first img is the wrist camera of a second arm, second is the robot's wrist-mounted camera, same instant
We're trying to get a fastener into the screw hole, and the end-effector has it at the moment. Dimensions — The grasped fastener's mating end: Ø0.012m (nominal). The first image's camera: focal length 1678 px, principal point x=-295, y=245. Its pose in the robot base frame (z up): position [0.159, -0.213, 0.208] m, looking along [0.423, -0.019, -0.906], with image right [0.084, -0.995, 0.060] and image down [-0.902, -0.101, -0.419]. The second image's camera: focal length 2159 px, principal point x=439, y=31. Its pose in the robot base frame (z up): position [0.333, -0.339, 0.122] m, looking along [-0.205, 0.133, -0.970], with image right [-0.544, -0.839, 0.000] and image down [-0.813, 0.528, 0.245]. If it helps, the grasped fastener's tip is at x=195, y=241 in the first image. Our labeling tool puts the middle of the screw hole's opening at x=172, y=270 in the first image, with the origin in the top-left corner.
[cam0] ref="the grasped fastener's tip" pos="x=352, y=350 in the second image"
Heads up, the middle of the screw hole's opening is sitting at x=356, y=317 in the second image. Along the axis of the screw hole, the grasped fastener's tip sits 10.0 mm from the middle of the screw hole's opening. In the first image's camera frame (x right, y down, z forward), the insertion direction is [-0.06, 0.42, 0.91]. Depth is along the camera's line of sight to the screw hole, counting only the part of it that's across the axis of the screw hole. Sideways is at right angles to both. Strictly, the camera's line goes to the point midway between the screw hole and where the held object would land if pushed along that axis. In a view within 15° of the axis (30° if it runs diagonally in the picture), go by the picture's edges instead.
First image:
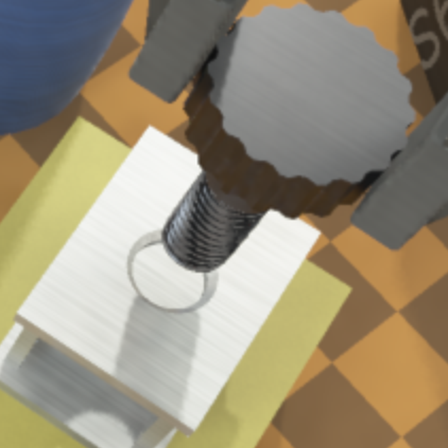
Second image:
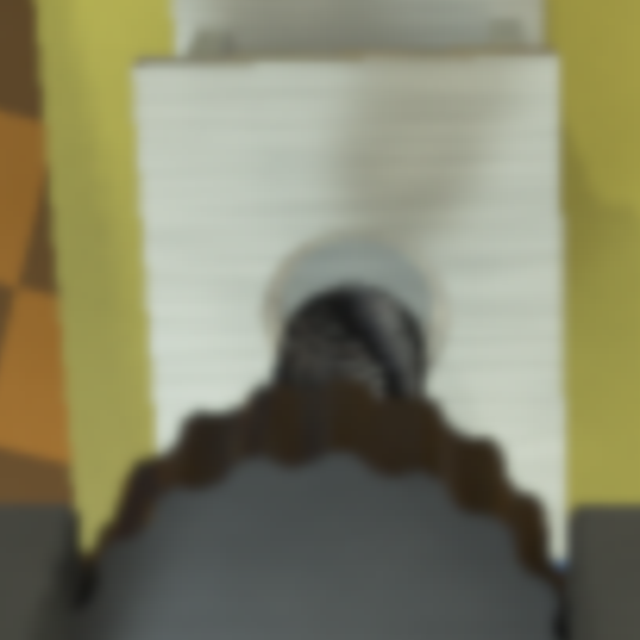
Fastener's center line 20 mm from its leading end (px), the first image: x=238, y=186
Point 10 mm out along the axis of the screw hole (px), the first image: x=191, y=246
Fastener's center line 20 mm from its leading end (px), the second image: x=341, y=462
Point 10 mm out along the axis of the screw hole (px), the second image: x=351, y=365
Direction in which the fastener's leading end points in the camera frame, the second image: [0.00, -0.24, 0.97]
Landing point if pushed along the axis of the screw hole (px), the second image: x=357, y=303
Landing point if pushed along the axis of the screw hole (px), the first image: x=176, y=266
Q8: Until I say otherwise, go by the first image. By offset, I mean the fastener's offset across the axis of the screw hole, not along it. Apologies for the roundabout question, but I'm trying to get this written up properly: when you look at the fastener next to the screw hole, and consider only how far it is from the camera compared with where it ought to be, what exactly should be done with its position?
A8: Move it closer to the camera
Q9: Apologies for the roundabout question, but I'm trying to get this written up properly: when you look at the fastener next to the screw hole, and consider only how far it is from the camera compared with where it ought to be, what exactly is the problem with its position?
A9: It's too far from the camera
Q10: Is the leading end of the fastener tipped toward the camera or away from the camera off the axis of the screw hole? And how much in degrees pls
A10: 0.0°
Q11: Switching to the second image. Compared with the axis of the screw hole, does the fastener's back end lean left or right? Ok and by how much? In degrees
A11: 0.0°
